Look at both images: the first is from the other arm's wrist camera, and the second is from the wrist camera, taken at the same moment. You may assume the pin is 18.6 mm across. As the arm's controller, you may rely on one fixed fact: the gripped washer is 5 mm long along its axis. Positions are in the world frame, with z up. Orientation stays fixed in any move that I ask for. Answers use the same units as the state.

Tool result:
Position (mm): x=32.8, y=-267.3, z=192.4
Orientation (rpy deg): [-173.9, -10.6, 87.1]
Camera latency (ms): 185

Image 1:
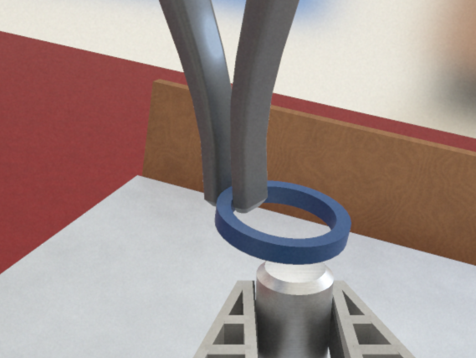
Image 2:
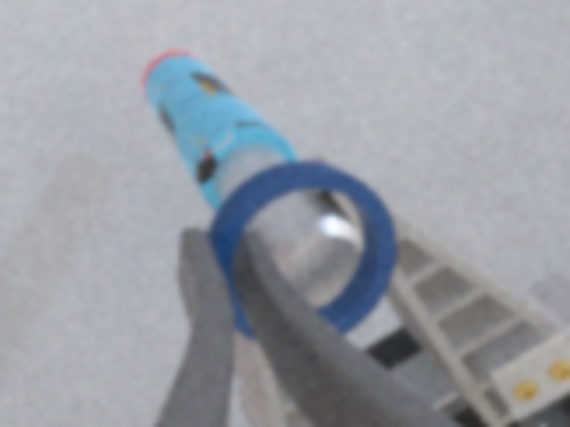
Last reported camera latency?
185 ms
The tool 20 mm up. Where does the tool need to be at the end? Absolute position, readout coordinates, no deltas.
x=32.8, y=-267.3, z=212.4
